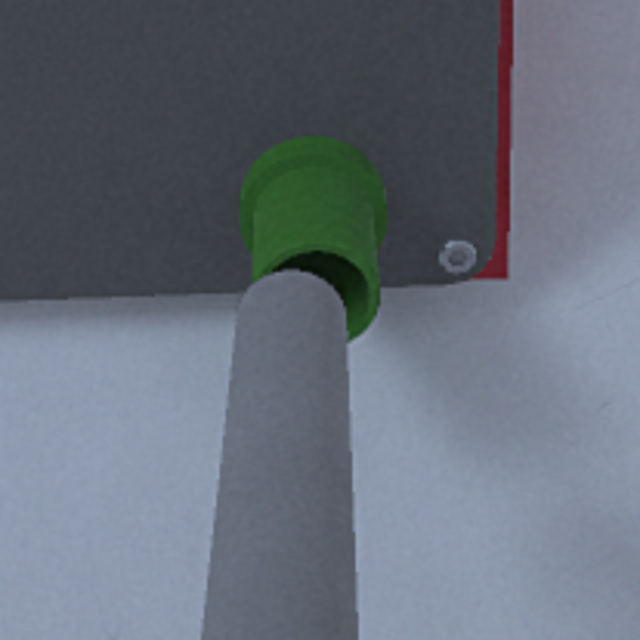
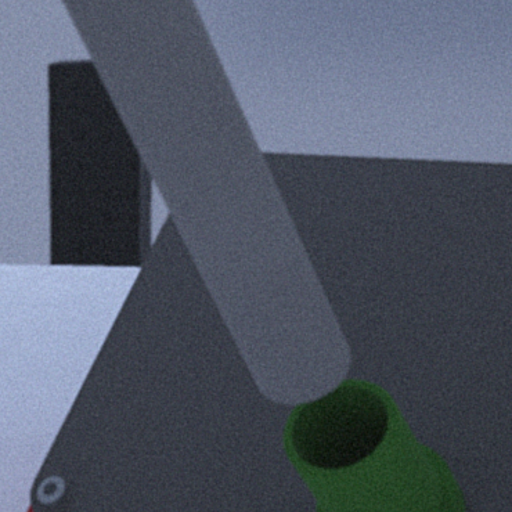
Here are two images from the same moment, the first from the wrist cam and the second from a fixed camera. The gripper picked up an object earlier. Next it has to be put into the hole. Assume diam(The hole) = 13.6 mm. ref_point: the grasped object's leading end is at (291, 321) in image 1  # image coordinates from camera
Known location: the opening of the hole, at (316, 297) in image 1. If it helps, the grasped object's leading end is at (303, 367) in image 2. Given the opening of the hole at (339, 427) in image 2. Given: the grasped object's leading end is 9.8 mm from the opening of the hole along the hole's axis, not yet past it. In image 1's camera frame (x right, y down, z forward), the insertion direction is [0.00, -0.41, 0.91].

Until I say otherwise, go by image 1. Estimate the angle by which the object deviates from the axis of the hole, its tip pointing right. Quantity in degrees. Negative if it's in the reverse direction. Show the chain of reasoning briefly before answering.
Tip at (291, 321)
50 mm back along its center line: (282, 564)
If it were straight, that would be at (294, 621)
The difference has a component of 10.2 px left
At about 11.01 px/mm, that's 10.2 / 11.01 = 0.9 mm
Its rear end leans asin(0.9 / 50) = 1° that way, so its tip points right
Answer: 1
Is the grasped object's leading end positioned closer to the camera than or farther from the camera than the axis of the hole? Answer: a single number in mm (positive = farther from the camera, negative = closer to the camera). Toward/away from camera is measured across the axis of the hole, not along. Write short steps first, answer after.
Image 1: tip at (291, 321), hole at (316, 297)
Image 2: tip at (303, 367), hole at (339, 427)
Let g be the gap along the axis, d the offset away from image 1's camera, and s the offset to the right in image 1
s ≈ -3.1 mm
In image 1 it looks 2.7 mm out along the axis: 0.53 g + 0.85 d + 0.01 s = 2.7
In image 2 it looks 9.4 mm out along the axis: 0.61 g - 0.53 d - 0.59 s = 9.4
Solving: g = 9.9 mm, d = -2.9 mm
Answer: -2.9
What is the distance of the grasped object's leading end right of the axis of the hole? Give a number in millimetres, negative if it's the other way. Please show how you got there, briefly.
Tip at (291, 321), hole at (316, 297)
Gap along the axis ≈ 9.8 mm
Pushed straight in, it lands at (291, 278)
Its miss has a component of 24.6 px left
Scale that way ≈ 7.96 px/mm
Offset = 24.6 / 7.96 = 3.1 mm
Answer: -3.1
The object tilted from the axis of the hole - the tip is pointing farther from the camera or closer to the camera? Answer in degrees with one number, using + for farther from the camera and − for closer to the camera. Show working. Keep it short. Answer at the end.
If it were straight, the object would be seen about 33° from end-on
It's seen about 26° from end-on
Its rear end leans 33 - 26 = 7° closer to the camera, so its tip points farther from the camera
Answer: 7
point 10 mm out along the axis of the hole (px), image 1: (317, 342)
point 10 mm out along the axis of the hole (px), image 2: (314, 388)
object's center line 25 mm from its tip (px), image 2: (242, 240)
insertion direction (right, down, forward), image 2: [0.52, 0.56, 0.64]
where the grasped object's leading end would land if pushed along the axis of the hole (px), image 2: (327, 405)
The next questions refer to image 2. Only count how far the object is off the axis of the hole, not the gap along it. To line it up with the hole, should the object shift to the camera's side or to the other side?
the camera's side
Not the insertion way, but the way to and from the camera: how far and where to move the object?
4.3 mm closer to the camera
